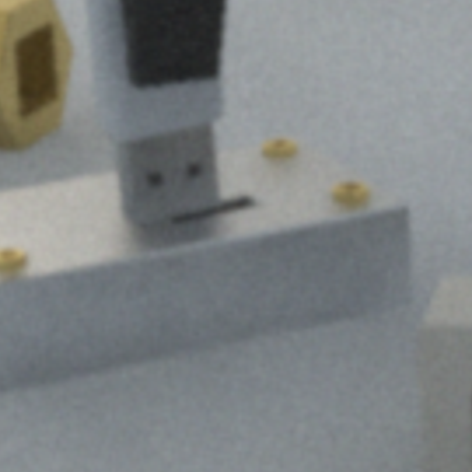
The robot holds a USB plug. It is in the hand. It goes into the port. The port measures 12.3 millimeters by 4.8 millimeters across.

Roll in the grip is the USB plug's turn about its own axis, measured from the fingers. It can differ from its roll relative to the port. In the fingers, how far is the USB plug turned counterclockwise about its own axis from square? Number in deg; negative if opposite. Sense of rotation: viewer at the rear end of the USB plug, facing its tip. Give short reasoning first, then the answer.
Across its tip, its midline runs from (128, 222) to (215, 202)
Square in the fingers, that would run from (126, 221) to (217, 204)
So it's rolled about 7° counterclockwise
Answer: +7

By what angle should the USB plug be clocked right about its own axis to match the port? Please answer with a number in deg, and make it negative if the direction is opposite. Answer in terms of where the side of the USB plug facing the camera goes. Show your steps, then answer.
Across its tip, its midline runs from (128, 222) to (215, 202)
Matched to the port, that would run from (128, 222) to (215, 202)
So it's rolled about 0°
Answer: 0

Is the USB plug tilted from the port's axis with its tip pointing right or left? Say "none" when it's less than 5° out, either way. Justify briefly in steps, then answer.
Tip at (171, 212)
10 mm back along its center line: (164, 138)
If it were straight, that would be at (167, 137)
The difference has a component of 2.9 px left
At about 7.97 px/mm, that's 2.9 / 7.97 = 0.4 mm
Its rear end leans asin(0.4 / 10) = 2° that way, so its tip points right
Answer: none

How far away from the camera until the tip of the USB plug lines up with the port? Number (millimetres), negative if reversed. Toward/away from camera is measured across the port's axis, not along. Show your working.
Tip at (171, 212), port at (211, 208)
Gap along the axis ≈ 0.4 mm
Pushed straight in, it lands at (172, 215)
Its miss has a component of 4.3 px towards the camera
Scale that way ≈ 2.59 px/mm
Offset = 4.3 / 2.59 = 1.7 mm
Answer: +1.7
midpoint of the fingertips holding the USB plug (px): (157, 64)
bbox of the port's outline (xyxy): [159, 195, 263, 222]
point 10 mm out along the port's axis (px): (207, 134)
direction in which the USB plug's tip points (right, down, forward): [0.09, 0.95, 0.30]
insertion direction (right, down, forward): [0.05, 0.96, 0.29]
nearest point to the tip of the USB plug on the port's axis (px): (211, 206)
